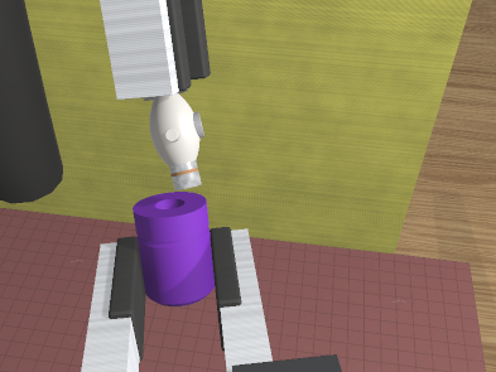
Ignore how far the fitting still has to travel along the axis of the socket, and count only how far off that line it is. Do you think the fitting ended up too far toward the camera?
Yes

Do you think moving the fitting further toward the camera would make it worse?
Yes

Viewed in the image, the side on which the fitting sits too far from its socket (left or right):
Right

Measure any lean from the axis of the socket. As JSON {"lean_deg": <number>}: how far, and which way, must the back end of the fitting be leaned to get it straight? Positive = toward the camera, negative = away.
{"lean_deg": 15}

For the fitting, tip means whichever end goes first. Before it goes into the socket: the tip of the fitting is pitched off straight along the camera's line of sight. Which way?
Toward the lens

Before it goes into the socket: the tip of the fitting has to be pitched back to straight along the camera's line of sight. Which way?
Away from the lens

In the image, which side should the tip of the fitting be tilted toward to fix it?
Left

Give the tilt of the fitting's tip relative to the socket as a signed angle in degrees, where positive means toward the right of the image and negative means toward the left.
+7°
